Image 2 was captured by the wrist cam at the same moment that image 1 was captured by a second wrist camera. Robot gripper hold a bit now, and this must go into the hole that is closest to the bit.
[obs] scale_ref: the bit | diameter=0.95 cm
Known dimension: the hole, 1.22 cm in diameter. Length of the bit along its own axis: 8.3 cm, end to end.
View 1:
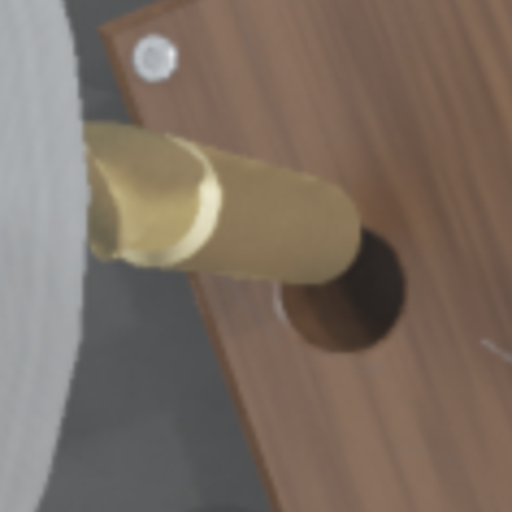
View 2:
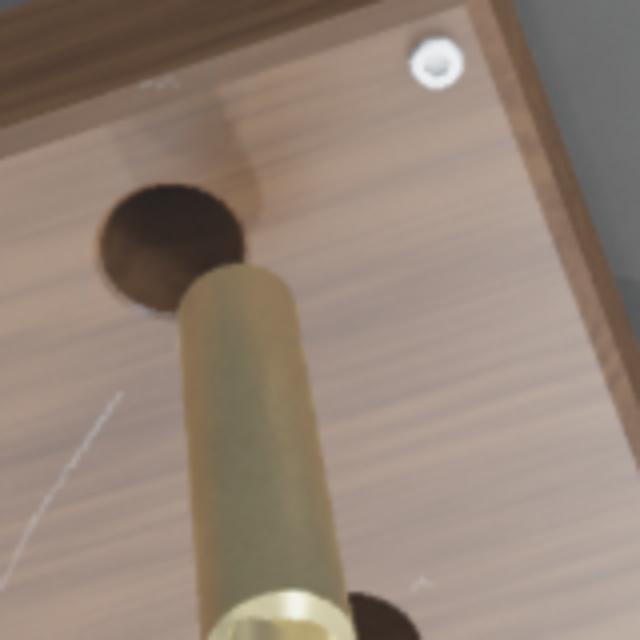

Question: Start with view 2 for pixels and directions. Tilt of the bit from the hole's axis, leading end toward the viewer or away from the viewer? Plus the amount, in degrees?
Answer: toward, 0.4 degrees
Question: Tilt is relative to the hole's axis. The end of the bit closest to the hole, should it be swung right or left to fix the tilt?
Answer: It should be swung right.
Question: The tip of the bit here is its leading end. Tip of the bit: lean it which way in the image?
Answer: Right
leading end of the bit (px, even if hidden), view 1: (312,231)
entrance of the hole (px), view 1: (339,289)
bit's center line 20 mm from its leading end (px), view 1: (235,216)
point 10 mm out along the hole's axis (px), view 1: (303,299)
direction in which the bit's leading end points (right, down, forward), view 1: [0.25, 0.14, 0.96]
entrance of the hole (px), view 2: (172,251)
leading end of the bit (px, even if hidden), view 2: (236,309)
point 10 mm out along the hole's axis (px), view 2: (160,320)
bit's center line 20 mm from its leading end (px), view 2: (257,477)
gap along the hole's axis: 8.1 mm
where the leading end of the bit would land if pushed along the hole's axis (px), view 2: (242,254)
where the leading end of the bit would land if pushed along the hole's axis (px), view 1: (341,225)
